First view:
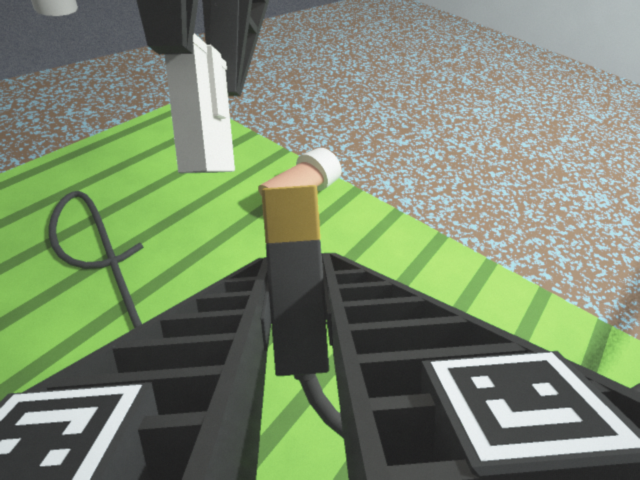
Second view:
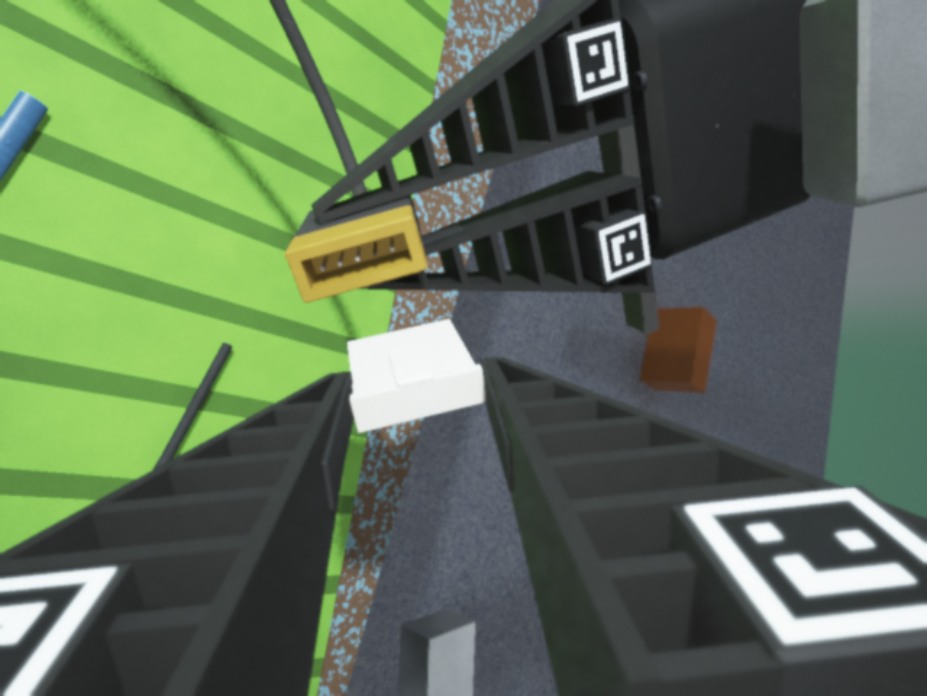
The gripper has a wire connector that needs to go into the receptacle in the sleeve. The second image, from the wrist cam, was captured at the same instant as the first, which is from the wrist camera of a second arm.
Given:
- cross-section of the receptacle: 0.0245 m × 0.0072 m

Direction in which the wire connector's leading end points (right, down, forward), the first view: [0.07, 0.99, 0.16]
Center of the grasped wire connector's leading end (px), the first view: (209, 172)
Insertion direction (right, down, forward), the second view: [-0.11, -0.41, 0.91]
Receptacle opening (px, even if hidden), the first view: (291, 190)
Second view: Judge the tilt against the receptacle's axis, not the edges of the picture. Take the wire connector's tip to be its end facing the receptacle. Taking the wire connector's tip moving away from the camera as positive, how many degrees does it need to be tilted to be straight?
-2°
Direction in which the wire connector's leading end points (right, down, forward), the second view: [-0.21, -0.38, 0.90]
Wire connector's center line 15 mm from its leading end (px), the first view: (203, 111)
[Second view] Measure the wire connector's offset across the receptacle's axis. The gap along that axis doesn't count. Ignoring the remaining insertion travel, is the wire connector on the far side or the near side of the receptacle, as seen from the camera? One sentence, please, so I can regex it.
It is on the far side.
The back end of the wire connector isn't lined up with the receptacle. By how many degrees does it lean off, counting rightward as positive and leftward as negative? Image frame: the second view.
+6°
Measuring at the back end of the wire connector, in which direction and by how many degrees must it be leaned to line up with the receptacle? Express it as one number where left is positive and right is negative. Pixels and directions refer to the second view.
+6°
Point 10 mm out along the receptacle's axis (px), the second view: (354, 274)
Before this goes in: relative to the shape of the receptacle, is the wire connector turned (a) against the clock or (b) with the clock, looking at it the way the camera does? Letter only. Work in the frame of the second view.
b
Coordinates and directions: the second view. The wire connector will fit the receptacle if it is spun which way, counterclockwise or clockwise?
counterclockwise
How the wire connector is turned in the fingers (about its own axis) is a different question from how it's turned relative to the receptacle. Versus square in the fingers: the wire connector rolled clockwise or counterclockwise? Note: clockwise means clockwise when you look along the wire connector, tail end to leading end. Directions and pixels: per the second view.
Counterclockwise
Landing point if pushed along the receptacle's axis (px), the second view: (401, 333)
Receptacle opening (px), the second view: (357, 261)
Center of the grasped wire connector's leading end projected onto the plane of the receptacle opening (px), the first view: (211, 194)
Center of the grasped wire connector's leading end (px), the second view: (401, 343)
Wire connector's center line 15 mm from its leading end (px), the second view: (410, 369)
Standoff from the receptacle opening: 5.7 mm
